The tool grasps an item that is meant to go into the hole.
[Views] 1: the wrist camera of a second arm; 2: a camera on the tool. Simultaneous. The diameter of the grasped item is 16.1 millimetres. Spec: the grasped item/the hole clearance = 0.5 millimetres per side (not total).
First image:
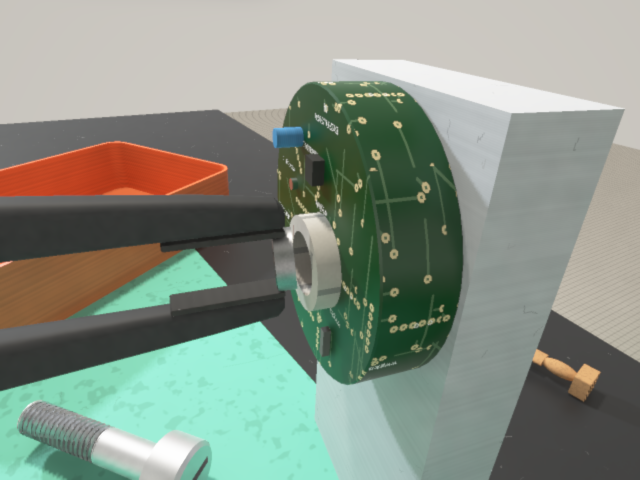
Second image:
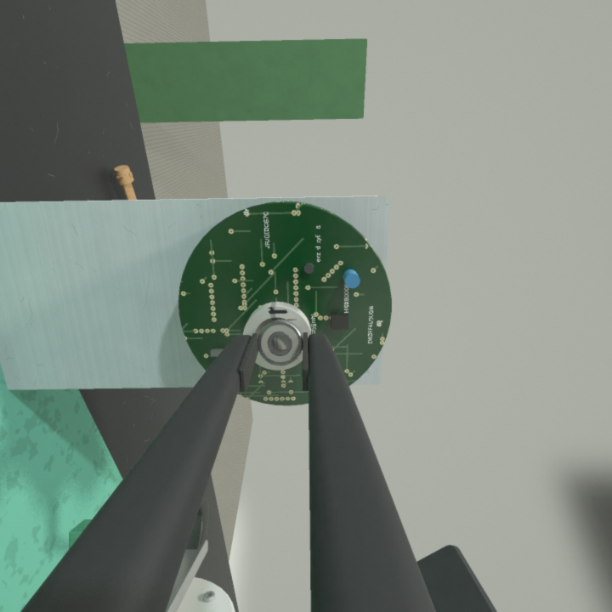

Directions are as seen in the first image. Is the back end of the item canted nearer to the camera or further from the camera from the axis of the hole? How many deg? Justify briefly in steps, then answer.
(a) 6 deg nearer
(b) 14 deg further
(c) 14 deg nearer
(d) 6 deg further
Leading end at (294, 257)
10 mm back along its center line: (255, 262)
If it were straight, that would be at (255, 263)
The difference has a component of 1.6 px further from the camera
At about 0.65 px/mm, that's 1.6 / 0.65 = 2.5 mm
Its back end leans asin(2.5 / 10) = 14° that way, so its leading end points nearer to the camera
So: b
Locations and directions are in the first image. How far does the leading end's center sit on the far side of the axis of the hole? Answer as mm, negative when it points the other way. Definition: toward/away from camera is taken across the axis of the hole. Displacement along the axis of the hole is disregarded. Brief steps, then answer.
The first image: leading end at (294, 257), hole at (301, 263)
The second image: leading end at (282, 341), hole at (277, 339)
Let g be the gap along the axis, d the offset away from the first image's camera, and s the offset downward in the first image
s ≈ -1.6 mm
In the first image it looks 1.8 mm out along the axis: 0.96 g + 0.27 d = 1.8
In the second image it looks 0.4 mm out along the axis: 0.38 g - 0.65 d + 0.65 s = 0.4
Solving: g = 2.1 mm, d = -1.0 mm
So: -1.0
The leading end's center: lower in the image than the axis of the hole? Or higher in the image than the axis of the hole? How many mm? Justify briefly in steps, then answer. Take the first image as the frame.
Leading end at (294, 257), hole at (301, 263)
Gap along the axis ≈ 2.1 mm
Pushed straight in, it lands at (301, 256)
Its miss has a component of 6.3 px toward the top of the picture
Scale that way ≈ 3.84 px/mm
Offset = 6.3 / 3.84 = 1.6 mm
So: 1.6 mm higher
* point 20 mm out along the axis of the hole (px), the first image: (224, 274)
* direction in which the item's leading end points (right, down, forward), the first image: [0.99, -0.11, 0.07]
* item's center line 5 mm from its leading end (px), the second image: (279, 343)
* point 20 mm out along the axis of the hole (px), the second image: (272, 362)
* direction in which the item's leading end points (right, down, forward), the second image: [0.11, -0.07, 0.99]
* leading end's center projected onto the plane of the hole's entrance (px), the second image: (282, 339)
